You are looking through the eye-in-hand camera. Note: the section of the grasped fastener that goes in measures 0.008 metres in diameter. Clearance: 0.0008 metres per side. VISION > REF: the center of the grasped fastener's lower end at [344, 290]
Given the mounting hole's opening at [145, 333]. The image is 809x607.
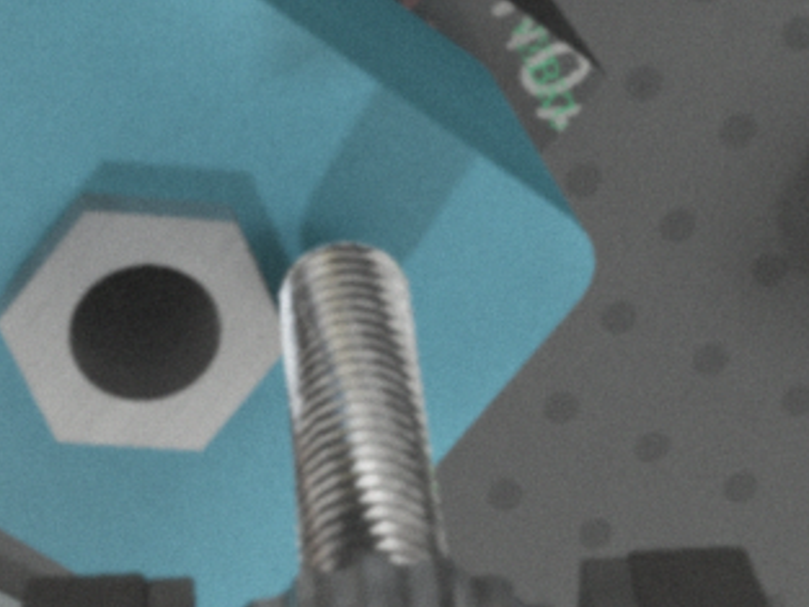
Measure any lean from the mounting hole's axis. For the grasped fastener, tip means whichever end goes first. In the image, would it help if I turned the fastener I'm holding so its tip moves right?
No
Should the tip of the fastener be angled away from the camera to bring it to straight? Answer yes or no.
yes
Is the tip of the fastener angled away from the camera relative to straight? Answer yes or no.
no
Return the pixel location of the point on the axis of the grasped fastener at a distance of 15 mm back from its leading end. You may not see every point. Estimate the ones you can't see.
[360, 443]
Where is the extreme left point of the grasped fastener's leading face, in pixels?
[283, 302]
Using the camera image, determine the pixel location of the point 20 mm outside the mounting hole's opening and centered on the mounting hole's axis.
[175, 498]
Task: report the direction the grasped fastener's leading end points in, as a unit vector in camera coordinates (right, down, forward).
[-0.04, -0.54, 0.84]
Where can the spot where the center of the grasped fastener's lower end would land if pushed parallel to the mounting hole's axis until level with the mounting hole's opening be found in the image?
[342, 285]
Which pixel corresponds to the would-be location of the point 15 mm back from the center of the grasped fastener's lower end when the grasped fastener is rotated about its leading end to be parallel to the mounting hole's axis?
[386, 406]
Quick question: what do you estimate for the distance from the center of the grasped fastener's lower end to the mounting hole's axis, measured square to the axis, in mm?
12.5
